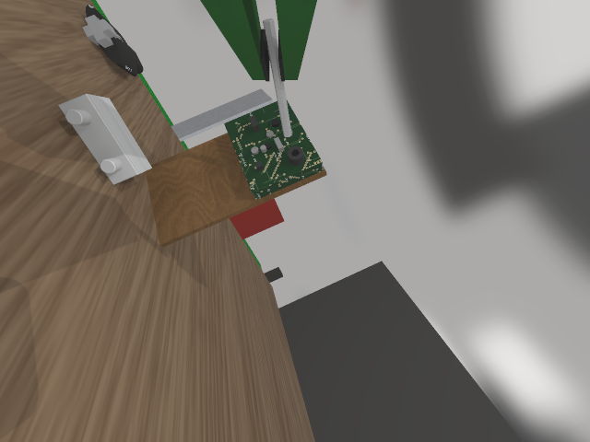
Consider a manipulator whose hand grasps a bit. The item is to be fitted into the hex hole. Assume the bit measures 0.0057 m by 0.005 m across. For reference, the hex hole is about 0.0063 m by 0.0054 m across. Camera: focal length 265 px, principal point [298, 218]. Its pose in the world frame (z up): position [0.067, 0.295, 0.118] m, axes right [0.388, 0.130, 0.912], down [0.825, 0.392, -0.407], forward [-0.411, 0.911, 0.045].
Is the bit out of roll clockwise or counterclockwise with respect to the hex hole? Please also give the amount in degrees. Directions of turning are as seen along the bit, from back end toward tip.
Unclear from this view: probably between 31° clockwise and 6° counterclockwise. A closer look or another angle would help.
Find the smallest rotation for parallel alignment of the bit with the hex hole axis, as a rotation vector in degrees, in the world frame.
[7, 0, 18]
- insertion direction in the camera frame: [0.13, 0.39, 0.91]
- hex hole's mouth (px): [294, 152]
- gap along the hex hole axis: 2.01 cm
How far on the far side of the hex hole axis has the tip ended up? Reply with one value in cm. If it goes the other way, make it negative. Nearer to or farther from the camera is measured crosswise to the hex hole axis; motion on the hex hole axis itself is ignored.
-0.11
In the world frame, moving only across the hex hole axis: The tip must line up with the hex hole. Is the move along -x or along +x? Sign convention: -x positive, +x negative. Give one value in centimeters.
0.07
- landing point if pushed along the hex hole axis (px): [292, 154]
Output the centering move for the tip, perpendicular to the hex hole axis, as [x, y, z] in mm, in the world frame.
[-0.7, 0.0, 2.2]
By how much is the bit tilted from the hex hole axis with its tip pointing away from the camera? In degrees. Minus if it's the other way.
-19
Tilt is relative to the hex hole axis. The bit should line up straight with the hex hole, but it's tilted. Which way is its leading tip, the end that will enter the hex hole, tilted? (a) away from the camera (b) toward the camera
b
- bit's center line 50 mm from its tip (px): [273, 48]
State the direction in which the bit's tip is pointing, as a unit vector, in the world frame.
[0.30, 0.95, -0.13]
